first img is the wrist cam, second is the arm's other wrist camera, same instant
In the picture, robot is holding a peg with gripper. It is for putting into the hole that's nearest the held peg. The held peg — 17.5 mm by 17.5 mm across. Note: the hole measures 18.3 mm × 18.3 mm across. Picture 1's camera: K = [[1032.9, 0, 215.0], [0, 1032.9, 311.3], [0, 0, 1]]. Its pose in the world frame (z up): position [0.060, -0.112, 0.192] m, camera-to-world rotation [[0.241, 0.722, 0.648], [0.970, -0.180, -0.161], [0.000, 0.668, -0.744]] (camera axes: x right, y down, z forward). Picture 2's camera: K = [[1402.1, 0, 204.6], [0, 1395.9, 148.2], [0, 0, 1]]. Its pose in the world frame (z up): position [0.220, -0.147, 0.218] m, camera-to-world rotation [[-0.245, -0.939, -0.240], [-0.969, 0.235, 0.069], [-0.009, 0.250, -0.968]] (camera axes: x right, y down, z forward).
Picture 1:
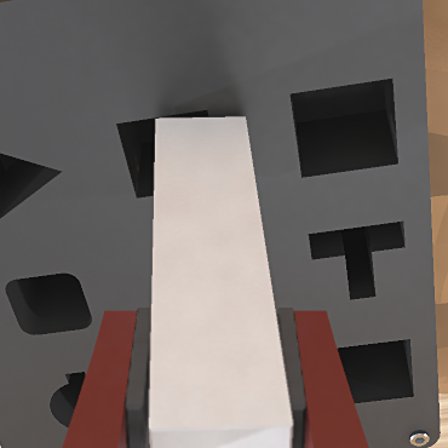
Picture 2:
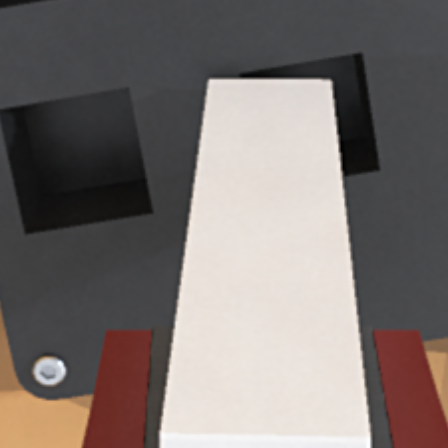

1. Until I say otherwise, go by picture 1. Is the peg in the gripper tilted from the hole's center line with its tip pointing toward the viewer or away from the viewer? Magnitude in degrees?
8° away

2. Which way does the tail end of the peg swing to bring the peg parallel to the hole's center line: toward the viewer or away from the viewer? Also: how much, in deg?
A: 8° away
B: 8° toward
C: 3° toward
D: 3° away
A

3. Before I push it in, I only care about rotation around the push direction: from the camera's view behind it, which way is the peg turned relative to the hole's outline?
Clockwise

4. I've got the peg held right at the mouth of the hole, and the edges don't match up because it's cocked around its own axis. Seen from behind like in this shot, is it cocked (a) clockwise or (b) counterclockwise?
a

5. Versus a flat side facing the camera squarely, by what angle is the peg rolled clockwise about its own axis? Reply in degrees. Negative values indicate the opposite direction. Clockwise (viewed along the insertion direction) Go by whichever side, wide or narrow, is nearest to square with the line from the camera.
+3

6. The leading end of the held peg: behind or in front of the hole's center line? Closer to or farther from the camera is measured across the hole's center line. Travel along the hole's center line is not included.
in front
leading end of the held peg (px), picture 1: [201, 157]
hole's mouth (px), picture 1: [170, 155]
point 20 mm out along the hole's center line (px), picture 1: [167, 214]
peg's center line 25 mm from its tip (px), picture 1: [204, 219]
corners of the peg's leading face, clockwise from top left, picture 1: [155, 117], [245, 116], [244, 195], [158, 197]
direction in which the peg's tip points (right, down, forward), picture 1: [-0.04, -0.57, 0.82]
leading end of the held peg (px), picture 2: [269, 134]
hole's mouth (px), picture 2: [310, 122]
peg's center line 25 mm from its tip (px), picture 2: [268, 204]
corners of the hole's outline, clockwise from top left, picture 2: [238, 73], [362, 52], [380, 170], [259, 190]
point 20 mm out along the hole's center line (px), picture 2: [319, 156]
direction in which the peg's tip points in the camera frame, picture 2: [0.05, -0.37, 0.93]
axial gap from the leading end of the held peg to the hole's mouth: 3 mm
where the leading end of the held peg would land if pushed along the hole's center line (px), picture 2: [268, 130]
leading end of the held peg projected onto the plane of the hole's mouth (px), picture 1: [201, 150]

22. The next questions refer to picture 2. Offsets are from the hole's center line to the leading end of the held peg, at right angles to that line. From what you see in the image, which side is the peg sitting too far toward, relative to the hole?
The left

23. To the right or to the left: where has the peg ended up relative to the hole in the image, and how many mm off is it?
To the left, 6 mm
